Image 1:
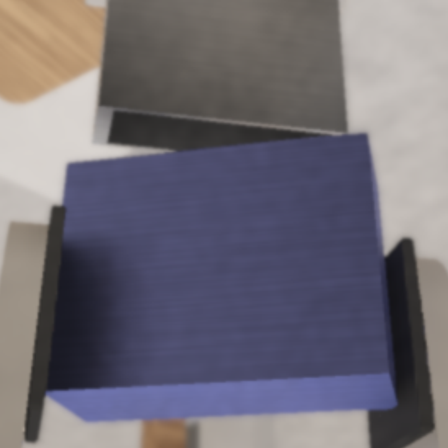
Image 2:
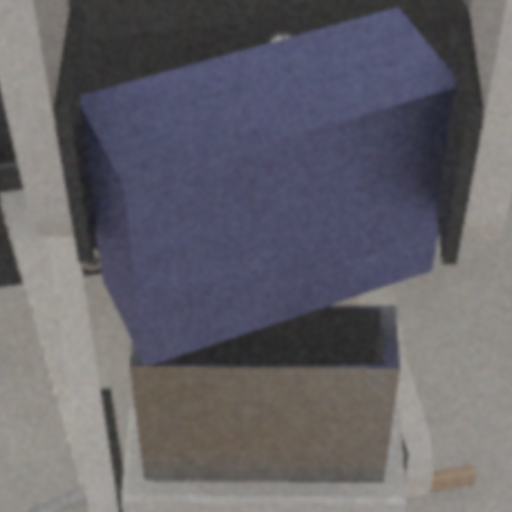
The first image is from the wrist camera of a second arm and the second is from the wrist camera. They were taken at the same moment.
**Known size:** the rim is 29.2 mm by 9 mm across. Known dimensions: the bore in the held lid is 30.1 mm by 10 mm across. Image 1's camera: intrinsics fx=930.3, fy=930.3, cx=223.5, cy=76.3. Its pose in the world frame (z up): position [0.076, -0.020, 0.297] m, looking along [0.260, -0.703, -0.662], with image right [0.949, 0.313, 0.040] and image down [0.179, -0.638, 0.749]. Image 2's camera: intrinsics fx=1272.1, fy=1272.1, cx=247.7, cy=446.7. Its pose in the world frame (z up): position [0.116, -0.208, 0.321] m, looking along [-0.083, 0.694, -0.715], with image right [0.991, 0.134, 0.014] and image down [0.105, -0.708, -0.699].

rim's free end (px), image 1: (218, 138)
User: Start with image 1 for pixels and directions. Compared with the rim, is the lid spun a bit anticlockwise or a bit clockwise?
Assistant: anticlockwise
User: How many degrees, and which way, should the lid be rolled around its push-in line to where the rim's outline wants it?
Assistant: 24° clockwise.
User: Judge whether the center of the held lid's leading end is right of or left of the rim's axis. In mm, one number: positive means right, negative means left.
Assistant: +1
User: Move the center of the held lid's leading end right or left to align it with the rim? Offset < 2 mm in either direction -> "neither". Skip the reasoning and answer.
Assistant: neither
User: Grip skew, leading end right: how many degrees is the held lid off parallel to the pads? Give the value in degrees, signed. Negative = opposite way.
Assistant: 0
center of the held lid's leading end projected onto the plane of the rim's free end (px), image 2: (267, 315)
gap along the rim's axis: 6 mm
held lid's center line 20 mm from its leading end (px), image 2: (269, 132)
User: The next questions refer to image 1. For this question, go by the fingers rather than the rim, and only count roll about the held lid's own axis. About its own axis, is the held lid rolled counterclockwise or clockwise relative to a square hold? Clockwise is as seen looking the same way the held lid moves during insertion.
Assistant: counterclockwise
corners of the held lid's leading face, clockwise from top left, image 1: (66, 160), (367, 130), (378, 184), (104, 209)
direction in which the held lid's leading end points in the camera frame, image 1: [0.01, -0.84, 0.55]
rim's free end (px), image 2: (264, 335)
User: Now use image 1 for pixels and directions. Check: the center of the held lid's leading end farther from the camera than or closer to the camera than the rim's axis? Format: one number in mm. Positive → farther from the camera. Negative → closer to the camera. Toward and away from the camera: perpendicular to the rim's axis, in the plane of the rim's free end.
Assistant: -3
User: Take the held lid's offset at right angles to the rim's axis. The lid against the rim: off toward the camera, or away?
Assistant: toward the camera
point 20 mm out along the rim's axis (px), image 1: (216, 303)
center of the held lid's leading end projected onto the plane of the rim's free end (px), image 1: (226, 127)
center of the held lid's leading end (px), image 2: (268, 278)
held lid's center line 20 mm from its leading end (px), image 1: (224, 351)
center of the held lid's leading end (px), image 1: (225, 173)
